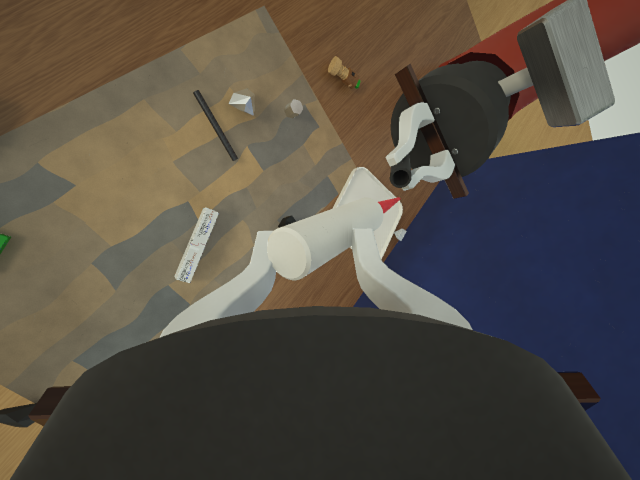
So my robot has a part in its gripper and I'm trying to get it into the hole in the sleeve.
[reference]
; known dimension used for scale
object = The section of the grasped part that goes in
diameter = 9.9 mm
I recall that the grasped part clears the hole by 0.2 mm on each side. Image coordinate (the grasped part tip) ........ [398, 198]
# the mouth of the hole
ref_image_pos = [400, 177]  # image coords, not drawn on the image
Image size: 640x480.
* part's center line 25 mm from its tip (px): [386, 205]
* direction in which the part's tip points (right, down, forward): [0.52, -0.26, 0.81]
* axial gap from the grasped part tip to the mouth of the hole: 9.7 mm
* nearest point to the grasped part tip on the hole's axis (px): [400, 182]
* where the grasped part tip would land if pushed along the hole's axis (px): [399, 193]
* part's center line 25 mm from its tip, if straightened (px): [398, 215]
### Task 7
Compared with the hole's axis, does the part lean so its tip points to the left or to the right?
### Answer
right
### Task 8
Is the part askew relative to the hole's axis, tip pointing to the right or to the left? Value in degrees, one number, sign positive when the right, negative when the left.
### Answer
16
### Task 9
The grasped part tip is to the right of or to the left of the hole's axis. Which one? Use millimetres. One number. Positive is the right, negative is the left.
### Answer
-0.8
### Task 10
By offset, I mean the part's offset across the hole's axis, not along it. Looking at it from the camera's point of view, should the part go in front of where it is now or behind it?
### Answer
front
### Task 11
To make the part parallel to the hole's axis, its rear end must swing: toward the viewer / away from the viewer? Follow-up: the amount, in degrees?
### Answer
away, 13°
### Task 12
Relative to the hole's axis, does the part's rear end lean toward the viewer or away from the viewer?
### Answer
toward
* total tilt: 21°
